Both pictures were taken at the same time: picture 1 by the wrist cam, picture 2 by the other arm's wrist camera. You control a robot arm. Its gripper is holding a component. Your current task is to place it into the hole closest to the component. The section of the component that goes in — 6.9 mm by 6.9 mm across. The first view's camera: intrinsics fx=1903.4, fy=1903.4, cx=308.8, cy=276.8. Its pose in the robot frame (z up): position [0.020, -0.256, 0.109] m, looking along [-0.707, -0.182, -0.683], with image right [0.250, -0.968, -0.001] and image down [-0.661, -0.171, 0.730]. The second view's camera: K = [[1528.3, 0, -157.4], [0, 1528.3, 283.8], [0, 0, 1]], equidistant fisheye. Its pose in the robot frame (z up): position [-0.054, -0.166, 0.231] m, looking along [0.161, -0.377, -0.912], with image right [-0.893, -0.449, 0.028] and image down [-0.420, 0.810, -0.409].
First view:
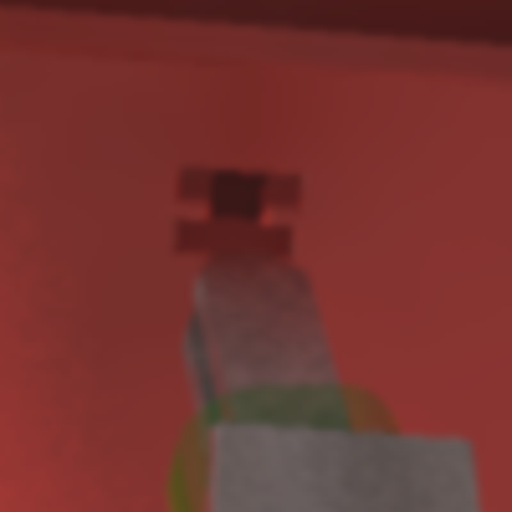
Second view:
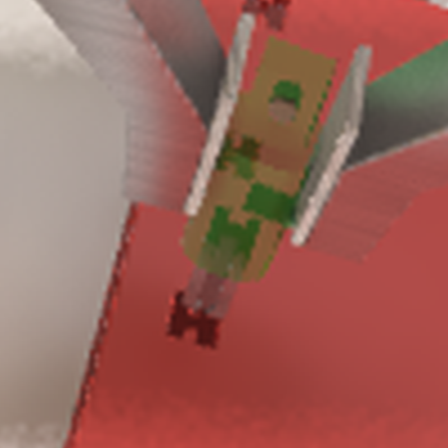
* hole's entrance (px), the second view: (196, 318)
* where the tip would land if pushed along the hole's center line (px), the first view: (236, 215)

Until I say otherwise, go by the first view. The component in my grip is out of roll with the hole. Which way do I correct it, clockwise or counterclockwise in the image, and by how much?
Counterclockwise, by 6.4°.

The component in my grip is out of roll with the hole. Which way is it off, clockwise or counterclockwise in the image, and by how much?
Clockwise, by 6.4°.
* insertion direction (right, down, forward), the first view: [0.00, -0.73, 0.68]

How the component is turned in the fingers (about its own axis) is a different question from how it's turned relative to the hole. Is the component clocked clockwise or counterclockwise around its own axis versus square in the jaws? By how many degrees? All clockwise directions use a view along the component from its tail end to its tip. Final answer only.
5.8° clockwise
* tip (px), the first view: (234, 272)
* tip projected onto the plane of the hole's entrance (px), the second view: (195, 318)
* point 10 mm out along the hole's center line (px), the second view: (211, 292)
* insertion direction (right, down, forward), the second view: [-0.03, 0.41, 0.91]
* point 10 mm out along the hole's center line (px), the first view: (232, 329)
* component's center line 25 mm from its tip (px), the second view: (245, 202)
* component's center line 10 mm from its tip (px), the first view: (263, 386)
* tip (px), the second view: (203, 305)
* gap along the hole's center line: 5 mm
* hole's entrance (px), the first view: (237, 216)

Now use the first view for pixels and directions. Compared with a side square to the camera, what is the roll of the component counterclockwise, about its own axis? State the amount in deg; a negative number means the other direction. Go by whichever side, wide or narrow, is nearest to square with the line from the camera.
-20.0
